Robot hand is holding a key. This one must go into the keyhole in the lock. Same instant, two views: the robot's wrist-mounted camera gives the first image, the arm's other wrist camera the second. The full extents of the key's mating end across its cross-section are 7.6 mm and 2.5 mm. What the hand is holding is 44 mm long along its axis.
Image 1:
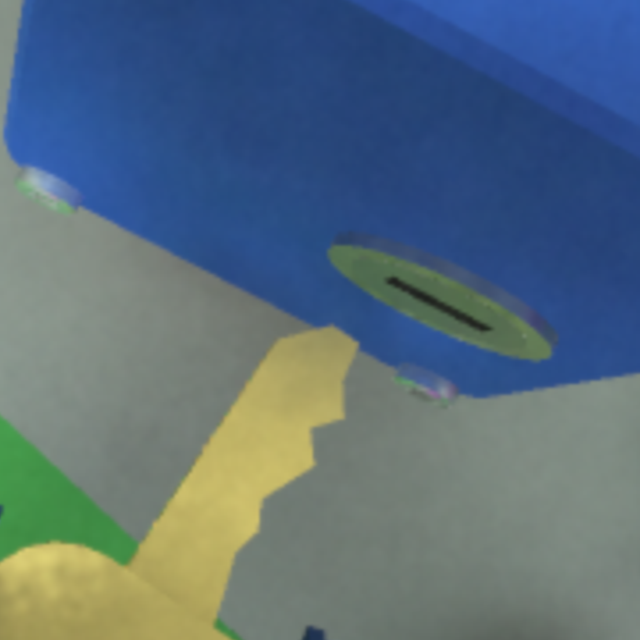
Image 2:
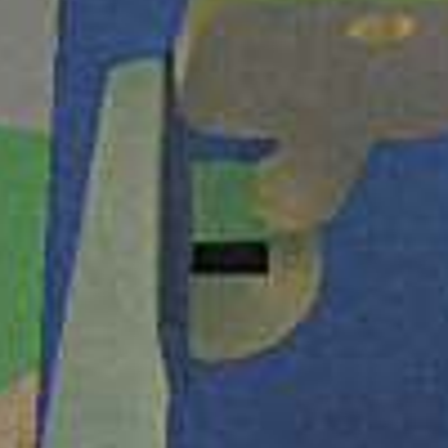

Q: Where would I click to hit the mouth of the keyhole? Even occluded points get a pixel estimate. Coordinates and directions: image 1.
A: (438, 304)

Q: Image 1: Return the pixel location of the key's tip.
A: (342, 336)

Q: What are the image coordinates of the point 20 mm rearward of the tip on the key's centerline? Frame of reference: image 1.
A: (184, 579)

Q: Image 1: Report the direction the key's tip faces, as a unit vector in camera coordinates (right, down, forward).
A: [0.54, -0.80, 0.25]

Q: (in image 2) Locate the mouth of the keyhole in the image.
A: (219, 258)

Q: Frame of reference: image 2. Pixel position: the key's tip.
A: (279, 216)

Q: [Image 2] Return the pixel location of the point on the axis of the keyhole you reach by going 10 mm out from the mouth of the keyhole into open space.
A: (218, 218)

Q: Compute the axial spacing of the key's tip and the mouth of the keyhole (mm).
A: 5 mm

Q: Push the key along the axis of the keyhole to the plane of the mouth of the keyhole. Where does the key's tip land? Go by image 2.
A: (277, 235)

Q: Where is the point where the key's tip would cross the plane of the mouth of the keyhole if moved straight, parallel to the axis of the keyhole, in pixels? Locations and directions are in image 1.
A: (371, 275)

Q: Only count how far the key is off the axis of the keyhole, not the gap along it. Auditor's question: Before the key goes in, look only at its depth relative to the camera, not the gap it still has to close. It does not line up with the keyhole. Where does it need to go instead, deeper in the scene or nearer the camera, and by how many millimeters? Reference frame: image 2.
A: Nearer the camera, 2 mm

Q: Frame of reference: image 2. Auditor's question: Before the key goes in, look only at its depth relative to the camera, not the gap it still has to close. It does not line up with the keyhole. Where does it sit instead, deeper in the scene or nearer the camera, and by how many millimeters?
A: Deeper in the scene, 2 mm

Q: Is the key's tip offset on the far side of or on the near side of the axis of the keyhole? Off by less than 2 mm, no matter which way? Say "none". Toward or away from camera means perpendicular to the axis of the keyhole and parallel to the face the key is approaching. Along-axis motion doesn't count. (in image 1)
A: none

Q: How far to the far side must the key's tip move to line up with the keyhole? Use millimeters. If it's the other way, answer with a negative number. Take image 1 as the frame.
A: -1
